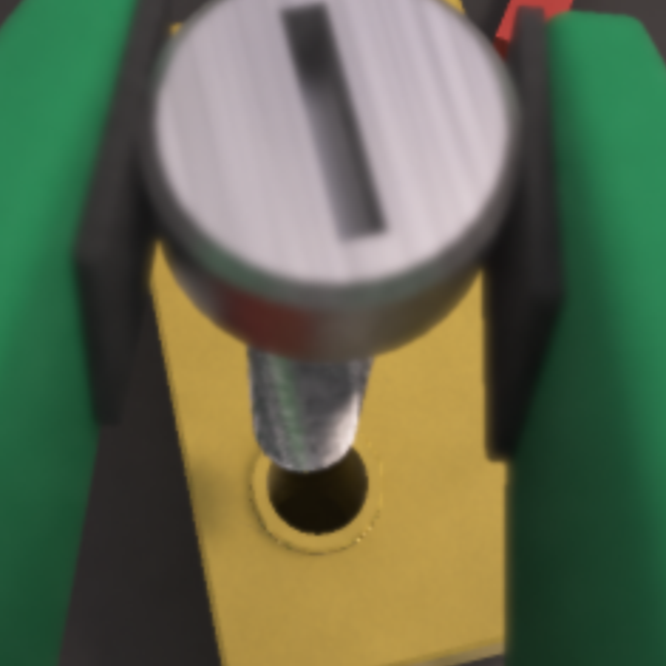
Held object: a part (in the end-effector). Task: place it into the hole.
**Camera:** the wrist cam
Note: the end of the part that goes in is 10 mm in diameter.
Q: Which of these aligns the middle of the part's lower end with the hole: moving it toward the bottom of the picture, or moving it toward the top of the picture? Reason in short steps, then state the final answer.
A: Lower end at [304, 419], hole at [317, 482]
Gap along the axis ≈ 24.4 mm
Pushed straight in, it lands at [299, 471]
Its miss has a component of 10.7 px toward the top of the picture
Scale that way ≈ 9.18 px/mm
Offset = 10.7 / 9.18 = 1.2 mm
Final answer: Down

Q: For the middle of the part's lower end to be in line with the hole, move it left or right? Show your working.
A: Lower end at [304, 419], hole at [317, 482]
Gap along the axis ≈ 24.4 mm
Pushed straight in, it lands at [299, 471]
Its miss has a component of 17.6 px left
Scale that way ≈ 9.05 px/mm
Offset = 17.6 / 9.05 = 1.9 mm
Final answer: Right

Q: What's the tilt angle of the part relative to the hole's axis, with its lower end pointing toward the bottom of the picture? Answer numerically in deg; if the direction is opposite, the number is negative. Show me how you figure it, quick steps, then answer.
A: Lower end at [304, 419]
50 mm back along its center line: [322, 217]
If it were straight, that would be at [322, 217]
The difference has a component of 0.0 px toward the top of the picture
At about 16.0 px/mm, that's 0.0 / 16.0 = 0.0 mm
Its upper end leans asin(0.0 / 50) = 0° that way
Final answer: 0

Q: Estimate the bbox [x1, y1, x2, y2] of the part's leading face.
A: [253, 370, 355, 471]

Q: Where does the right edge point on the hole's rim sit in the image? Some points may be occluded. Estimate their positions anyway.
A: [368, 482]

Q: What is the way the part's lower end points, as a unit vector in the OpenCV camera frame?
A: [-0.02, 0.43, 0.90]

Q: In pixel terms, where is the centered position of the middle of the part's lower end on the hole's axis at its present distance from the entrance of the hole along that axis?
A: [325, 432]

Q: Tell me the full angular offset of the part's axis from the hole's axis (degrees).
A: 0°
